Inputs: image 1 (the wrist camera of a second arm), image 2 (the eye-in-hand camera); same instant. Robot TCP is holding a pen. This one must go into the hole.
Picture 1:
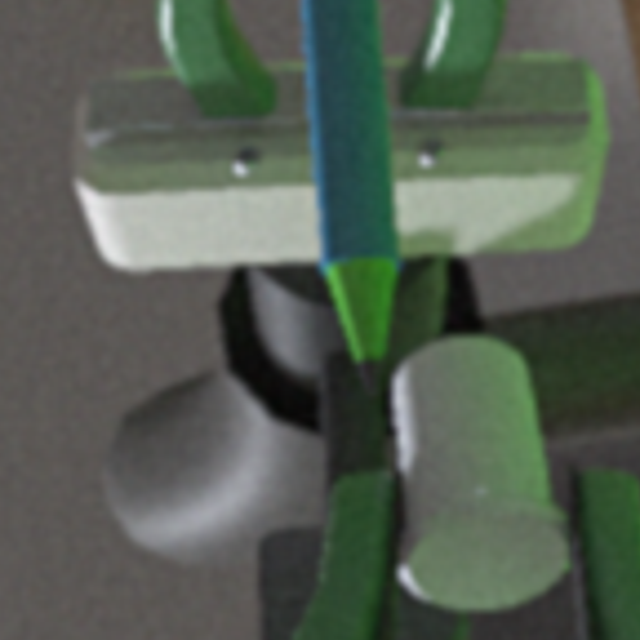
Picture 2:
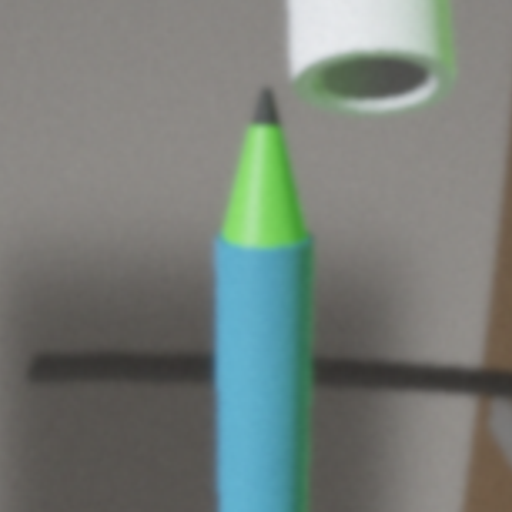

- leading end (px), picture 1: (372, 391)
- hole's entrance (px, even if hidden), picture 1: (461, 384)
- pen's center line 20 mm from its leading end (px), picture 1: (357, 215)
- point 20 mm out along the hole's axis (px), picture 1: (443, 261)
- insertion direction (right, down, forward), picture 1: [0.12, 0.72, -0.68]
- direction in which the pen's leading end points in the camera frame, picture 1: [0.10, 0.98, -0.17]
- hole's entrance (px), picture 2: (373, 83)
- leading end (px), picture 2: (266, 87)
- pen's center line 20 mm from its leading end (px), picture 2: (265, 297)
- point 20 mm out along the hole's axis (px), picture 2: (383, 290)
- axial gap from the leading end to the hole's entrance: 1.2 mm
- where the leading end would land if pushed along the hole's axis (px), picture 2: (266, 75)
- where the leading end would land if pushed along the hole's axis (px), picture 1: (373, 400)

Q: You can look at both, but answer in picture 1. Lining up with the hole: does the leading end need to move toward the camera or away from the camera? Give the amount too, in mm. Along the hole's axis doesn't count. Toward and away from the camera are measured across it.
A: toward, 0.7 mm

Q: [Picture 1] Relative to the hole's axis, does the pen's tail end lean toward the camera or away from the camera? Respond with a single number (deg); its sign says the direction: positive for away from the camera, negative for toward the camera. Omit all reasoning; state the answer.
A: -33

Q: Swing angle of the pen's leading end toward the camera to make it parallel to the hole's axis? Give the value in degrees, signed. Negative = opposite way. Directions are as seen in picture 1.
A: 33

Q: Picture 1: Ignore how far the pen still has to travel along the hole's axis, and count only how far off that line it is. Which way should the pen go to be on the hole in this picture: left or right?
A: right

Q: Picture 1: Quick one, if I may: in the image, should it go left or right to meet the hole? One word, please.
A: right

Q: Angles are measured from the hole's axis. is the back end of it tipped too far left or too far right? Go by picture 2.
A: left

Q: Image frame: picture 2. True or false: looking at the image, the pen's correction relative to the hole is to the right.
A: True

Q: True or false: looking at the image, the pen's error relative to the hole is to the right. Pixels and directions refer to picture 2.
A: False
